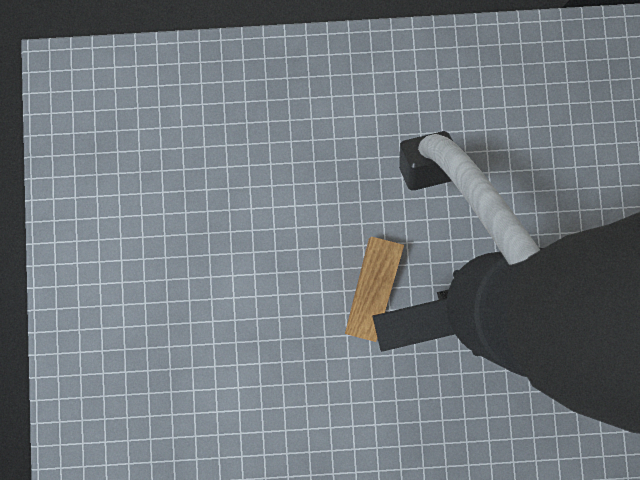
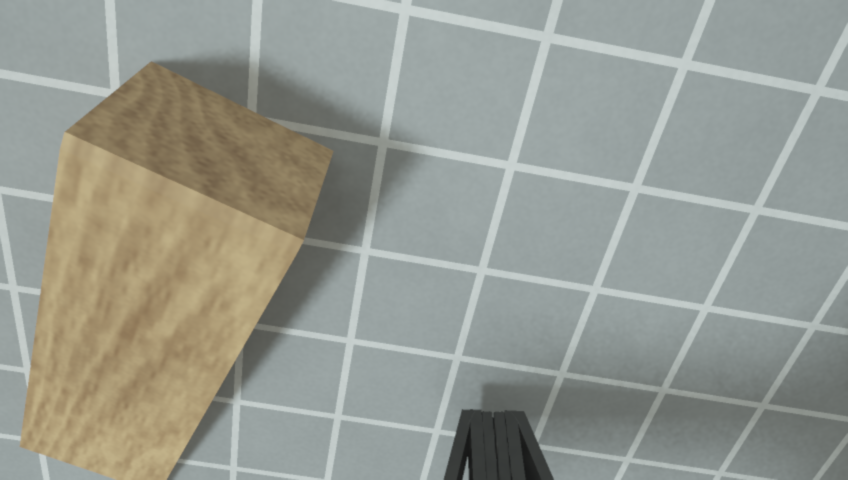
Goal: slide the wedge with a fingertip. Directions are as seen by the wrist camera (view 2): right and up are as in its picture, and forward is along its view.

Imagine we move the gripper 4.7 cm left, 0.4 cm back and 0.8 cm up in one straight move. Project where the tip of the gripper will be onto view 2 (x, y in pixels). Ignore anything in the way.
[182, 380]

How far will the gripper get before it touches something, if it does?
About 3.6 cm

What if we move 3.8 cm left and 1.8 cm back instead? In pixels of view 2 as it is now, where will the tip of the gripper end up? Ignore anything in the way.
[214, 466]
